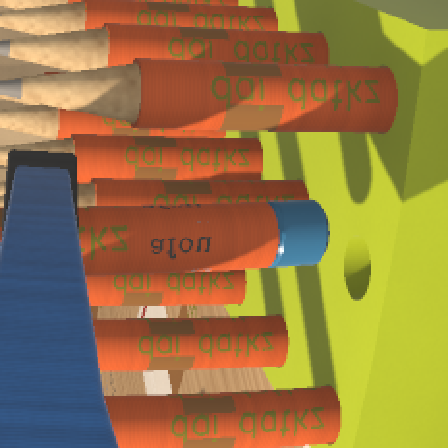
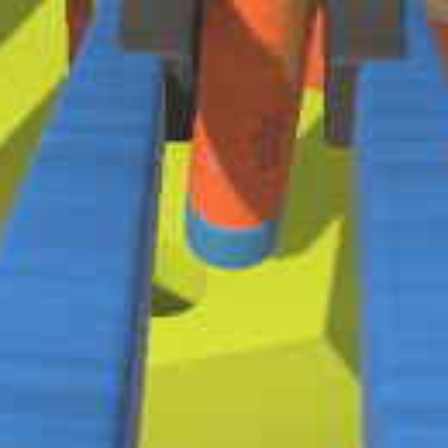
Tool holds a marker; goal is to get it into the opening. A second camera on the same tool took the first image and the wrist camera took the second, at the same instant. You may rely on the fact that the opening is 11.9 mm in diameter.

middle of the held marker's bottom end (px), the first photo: [316, 231]
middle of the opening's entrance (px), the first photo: [356, 267]
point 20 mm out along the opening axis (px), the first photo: [252, 270]
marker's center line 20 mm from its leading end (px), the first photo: [209, 237]
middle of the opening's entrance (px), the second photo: [159, 277]
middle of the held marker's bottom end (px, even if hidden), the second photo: [231, 233]
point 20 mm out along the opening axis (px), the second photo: [159, 177]
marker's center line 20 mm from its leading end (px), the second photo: [243, 139]
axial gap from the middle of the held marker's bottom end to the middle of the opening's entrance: 9.9 mm
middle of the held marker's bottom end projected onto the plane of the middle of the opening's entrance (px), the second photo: [228, 281]
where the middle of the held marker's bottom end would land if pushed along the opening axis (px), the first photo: [368, 230]
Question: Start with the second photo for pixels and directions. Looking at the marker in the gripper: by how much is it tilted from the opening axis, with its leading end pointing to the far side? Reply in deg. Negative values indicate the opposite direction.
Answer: 6
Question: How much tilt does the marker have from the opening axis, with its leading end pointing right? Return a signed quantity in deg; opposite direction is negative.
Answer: -2
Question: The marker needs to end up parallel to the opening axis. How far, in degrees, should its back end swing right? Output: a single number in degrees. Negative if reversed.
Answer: -2
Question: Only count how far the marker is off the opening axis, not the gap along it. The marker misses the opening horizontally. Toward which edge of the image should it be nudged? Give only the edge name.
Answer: left
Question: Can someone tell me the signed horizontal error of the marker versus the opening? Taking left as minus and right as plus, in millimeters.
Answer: +8.4 mm
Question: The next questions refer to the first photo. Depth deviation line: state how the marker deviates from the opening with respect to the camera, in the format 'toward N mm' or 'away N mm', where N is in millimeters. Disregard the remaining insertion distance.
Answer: toward 5.2 mm
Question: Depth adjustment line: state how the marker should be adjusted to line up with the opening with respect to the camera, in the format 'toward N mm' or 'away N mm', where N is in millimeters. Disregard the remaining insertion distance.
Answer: away 5.2 mm
